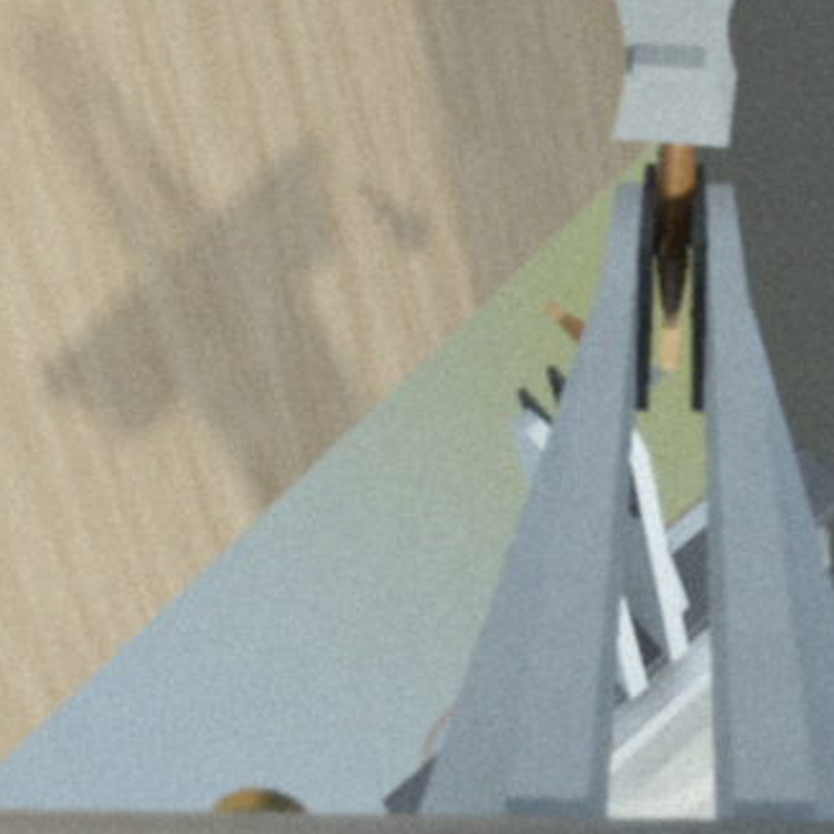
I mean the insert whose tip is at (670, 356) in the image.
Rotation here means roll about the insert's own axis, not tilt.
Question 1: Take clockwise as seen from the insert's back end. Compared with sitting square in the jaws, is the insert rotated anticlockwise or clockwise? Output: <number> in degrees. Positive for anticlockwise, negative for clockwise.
-5
